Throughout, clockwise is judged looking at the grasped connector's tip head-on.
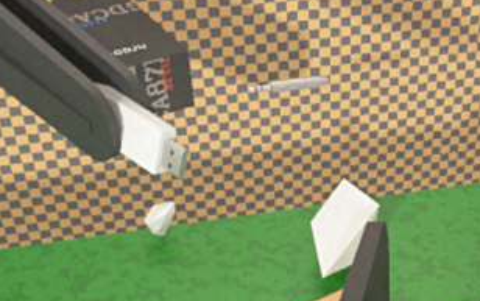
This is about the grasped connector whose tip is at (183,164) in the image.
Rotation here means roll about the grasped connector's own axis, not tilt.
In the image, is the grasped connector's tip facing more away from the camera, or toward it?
Toward
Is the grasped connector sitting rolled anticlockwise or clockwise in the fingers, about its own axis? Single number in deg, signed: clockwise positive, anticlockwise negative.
16
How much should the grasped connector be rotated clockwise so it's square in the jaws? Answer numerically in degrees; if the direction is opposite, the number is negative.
-16
